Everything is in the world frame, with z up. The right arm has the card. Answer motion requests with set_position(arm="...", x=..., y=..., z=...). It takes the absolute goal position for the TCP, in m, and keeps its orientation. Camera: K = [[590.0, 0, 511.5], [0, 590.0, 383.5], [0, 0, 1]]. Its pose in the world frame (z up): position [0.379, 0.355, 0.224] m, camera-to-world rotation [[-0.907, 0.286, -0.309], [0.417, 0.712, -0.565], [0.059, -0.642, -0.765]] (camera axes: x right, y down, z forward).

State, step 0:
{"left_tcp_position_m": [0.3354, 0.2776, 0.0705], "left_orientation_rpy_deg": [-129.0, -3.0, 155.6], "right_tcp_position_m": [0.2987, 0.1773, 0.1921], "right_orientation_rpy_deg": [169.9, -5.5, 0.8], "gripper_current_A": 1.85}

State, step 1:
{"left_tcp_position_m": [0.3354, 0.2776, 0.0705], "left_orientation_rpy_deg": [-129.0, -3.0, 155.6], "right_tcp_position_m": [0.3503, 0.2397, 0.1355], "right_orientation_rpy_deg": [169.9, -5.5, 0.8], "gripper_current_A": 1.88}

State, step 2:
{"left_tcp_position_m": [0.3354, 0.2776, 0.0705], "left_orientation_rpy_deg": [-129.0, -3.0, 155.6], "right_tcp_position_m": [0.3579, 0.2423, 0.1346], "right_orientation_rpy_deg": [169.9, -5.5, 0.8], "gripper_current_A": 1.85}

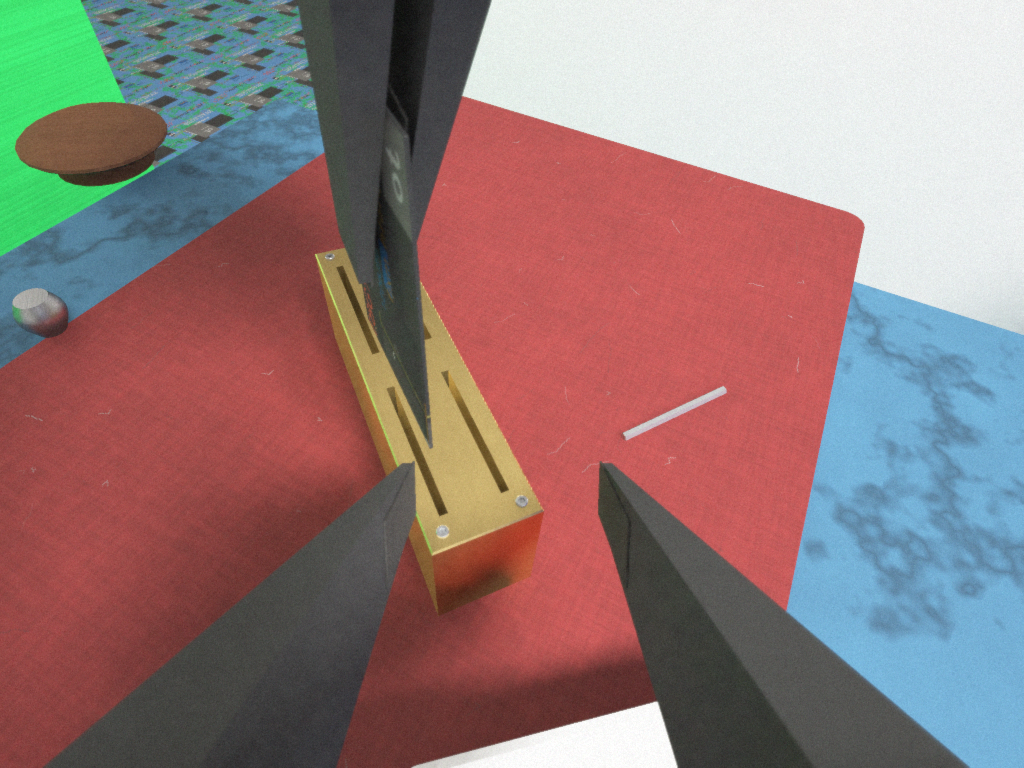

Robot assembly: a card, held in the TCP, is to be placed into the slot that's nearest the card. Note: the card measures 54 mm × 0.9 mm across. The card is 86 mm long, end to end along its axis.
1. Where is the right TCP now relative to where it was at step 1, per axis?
[0.0076, 0.0026, -0.0009]

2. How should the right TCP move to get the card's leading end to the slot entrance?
set_position(arm="right", x=0.3551, y=0.2415, z=0.0967)
